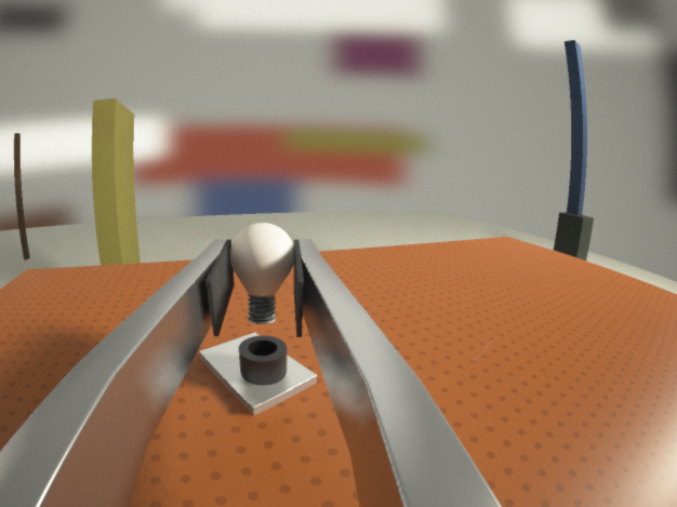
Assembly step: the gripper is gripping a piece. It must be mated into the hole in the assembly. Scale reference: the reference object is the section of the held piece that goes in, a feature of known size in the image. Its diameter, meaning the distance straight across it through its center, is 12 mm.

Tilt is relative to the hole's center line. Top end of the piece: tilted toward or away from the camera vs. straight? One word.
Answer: away
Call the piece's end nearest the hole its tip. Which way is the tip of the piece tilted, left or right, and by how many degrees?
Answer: Left, 2 degrees
